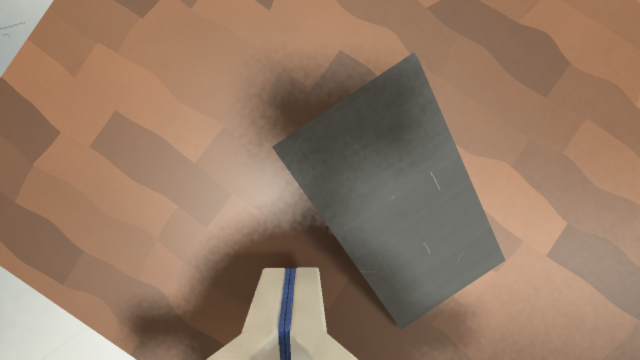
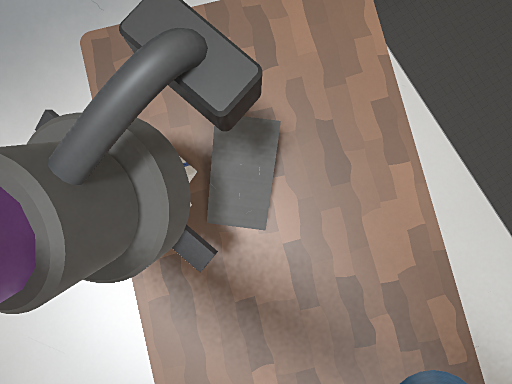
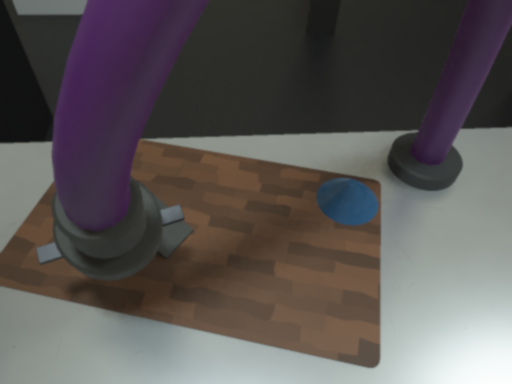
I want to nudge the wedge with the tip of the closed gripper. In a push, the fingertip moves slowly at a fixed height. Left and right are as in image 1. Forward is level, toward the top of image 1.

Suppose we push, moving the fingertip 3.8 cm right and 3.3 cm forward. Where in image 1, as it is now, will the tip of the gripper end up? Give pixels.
(402, 185)

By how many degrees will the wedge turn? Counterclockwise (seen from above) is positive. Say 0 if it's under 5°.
32
